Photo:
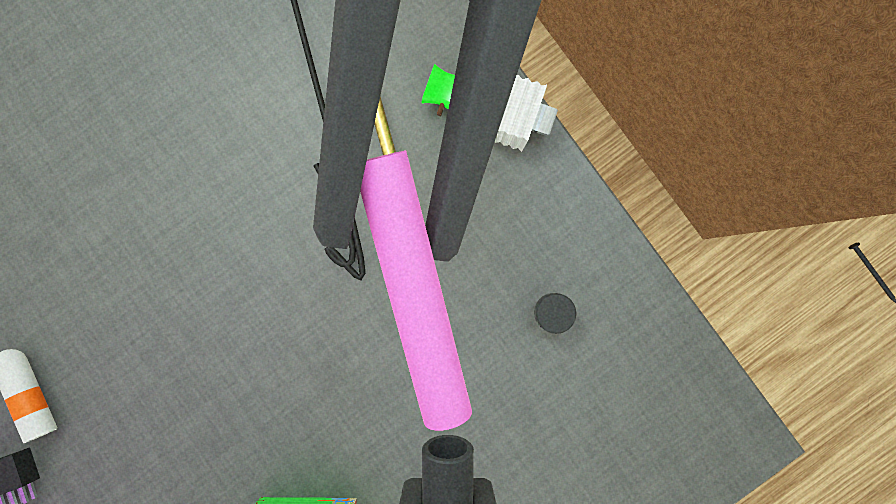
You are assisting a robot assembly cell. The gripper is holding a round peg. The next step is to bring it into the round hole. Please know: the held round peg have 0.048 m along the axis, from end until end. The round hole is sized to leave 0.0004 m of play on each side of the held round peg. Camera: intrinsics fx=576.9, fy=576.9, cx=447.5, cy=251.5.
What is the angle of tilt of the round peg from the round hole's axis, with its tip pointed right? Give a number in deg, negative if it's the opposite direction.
14

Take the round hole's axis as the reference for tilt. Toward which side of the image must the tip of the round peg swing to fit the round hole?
Left

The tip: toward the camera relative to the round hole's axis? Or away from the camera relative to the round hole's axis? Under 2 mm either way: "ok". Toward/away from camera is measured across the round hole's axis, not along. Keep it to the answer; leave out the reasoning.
Toward
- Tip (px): (447, 416)
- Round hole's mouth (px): (447, 447)
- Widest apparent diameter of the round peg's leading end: 50 px
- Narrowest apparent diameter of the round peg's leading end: 24 px
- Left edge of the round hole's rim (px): (428, 447)
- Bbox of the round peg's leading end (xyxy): [424, 403, 472, 430]
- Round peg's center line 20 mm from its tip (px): (421, 315)
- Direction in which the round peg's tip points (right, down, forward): [0.23, 0.95, 0.22]
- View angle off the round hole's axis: 59 degrees
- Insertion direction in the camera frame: [0.00, 0.98, 0.22]
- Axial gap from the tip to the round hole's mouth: 26.4 mm
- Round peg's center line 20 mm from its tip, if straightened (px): (448, 312)
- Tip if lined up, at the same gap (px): (447, 347)
